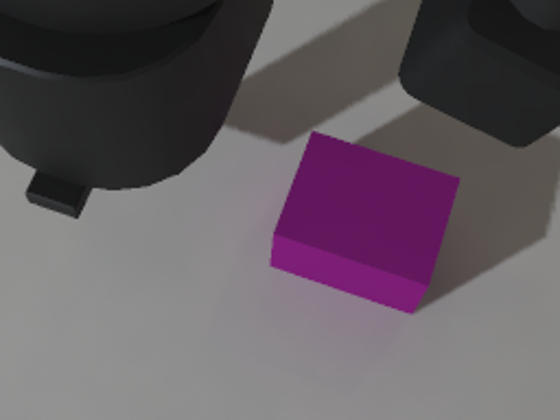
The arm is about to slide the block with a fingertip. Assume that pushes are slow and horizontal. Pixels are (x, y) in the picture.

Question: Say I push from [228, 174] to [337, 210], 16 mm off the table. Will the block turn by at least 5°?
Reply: No.
